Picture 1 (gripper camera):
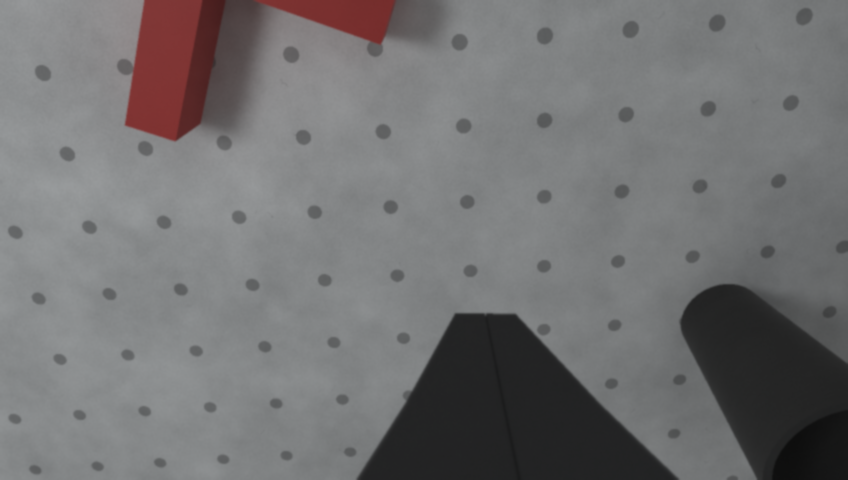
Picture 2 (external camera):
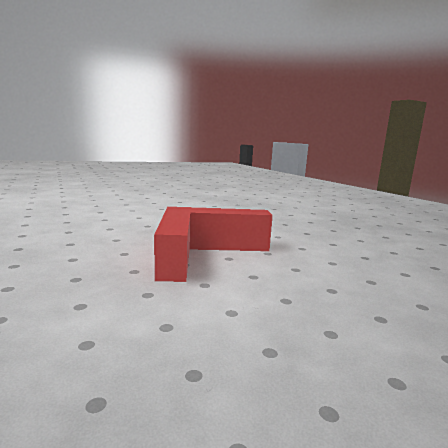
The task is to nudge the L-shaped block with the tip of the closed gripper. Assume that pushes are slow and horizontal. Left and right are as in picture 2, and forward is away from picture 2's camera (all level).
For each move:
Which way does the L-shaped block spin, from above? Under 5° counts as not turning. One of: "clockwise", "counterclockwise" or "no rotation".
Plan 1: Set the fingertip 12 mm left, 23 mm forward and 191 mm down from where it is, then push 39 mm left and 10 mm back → no rotation
